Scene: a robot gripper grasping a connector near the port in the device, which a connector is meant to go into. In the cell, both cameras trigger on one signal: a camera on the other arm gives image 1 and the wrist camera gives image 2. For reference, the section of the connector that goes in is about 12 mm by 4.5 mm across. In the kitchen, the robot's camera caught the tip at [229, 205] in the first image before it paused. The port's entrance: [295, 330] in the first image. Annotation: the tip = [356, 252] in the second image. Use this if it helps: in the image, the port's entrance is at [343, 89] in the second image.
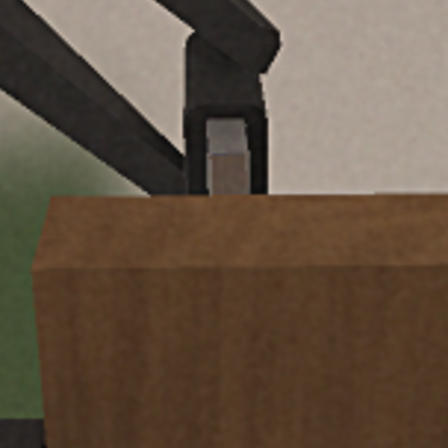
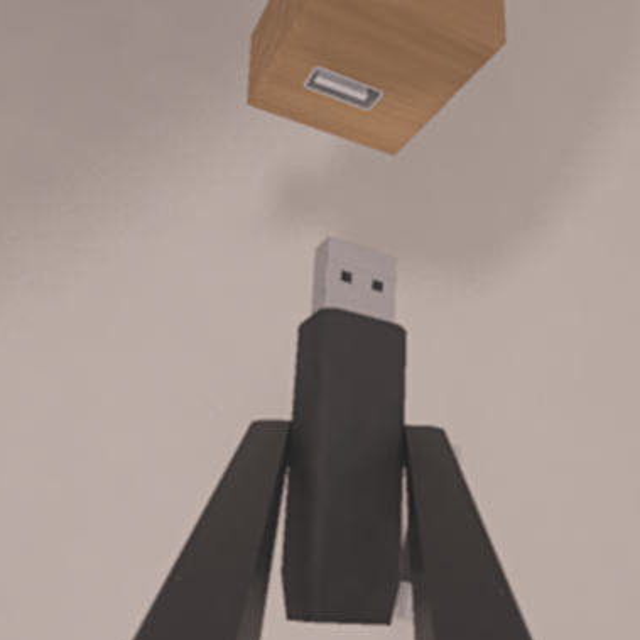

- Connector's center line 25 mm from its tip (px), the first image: [224, 132]
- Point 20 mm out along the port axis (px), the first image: [280, 244]
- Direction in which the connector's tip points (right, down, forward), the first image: [0.03, 0.52, -0.85]
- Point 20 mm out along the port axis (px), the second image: [341, 193]
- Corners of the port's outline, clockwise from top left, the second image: [317, 67], [381, 92], [368, 109], [305, 85]
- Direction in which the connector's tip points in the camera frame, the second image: [0.05, -0.96, 0.27]
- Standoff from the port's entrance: 32.7 mm
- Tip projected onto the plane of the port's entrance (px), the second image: [359, 72]
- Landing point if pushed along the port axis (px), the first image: [241, 334]

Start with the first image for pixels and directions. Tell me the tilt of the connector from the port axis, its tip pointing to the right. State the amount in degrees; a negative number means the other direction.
-1

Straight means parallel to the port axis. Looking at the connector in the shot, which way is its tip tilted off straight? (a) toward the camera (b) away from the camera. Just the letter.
b

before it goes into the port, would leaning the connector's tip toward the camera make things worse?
no

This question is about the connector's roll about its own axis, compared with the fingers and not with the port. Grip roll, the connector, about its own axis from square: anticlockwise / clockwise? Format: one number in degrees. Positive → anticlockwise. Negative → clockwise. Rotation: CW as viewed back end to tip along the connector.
-29

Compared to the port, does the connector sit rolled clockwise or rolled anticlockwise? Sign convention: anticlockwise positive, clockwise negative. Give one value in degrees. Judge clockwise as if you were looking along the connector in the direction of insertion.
-1

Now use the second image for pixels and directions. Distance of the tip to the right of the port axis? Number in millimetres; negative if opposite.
+2.5

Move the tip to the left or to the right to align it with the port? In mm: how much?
2.5 mm left

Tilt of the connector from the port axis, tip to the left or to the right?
Right

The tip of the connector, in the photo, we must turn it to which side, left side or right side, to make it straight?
left
